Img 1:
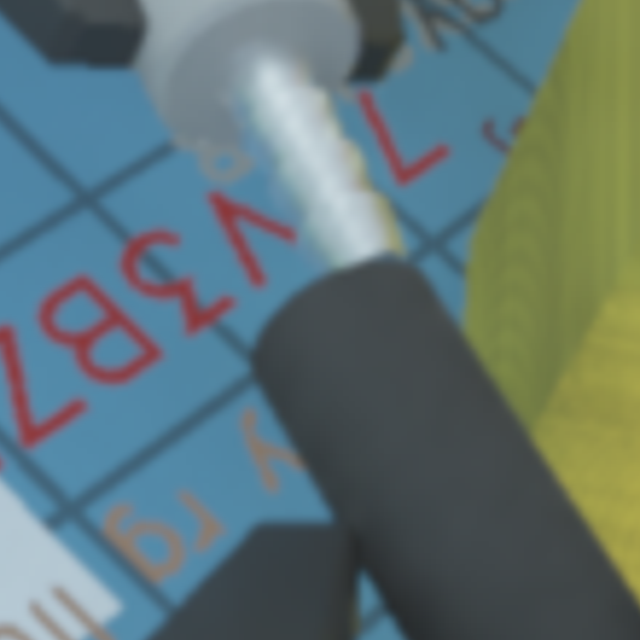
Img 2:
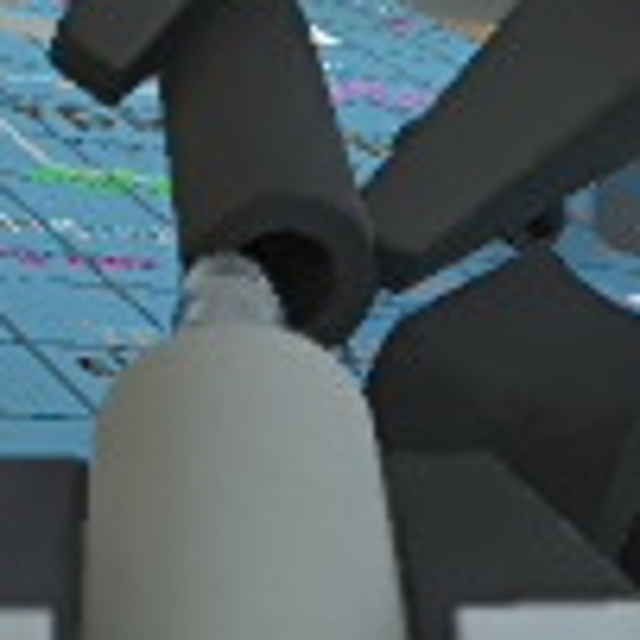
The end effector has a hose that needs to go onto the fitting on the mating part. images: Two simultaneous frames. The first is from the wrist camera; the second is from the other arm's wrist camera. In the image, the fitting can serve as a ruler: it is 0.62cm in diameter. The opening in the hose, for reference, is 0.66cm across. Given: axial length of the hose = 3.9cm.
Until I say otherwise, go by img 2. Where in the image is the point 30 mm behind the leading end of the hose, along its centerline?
[242, 92]
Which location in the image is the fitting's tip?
[225, 292]
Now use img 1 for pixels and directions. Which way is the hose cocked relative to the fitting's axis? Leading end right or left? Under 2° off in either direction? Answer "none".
left
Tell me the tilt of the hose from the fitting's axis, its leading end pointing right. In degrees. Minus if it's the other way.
-3
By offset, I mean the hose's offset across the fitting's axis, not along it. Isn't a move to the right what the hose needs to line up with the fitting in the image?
Yes
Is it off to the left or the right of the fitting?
left
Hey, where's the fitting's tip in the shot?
[371, 279]
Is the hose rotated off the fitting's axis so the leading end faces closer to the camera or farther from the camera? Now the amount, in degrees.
closer, 1°
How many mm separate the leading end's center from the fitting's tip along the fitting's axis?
3 mm
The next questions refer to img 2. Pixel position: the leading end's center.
[281, 280]
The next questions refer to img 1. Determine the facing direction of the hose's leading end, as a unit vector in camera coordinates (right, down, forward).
[-0.46, -0.60, 0.65]
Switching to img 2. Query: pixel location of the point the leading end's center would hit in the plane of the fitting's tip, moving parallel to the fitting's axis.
[284, 303]
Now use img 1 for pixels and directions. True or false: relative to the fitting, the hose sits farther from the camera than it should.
False
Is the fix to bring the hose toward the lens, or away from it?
Away from the lens, 2 mm.
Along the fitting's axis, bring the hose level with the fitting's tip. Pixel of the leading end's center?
[319, 287]
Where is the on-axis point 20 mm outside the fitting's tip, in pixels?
[518, 548]
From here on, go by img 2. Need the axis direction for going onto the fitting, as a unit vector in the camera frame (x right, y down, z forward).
[0.00, 0.22, -0.98]
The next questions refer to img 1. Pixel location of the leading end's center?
[339, 327]
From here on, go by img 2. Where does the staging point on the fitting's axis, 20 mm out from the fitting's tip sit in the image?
[219, 163]
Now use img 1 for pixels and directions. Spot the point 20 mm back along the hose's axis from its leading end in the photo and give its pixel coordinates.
[506, 598]
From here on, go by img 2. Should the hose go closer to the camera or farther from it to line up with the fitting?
Closer
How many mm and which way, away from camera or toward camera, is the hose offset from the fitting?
1 mm away from the camera.
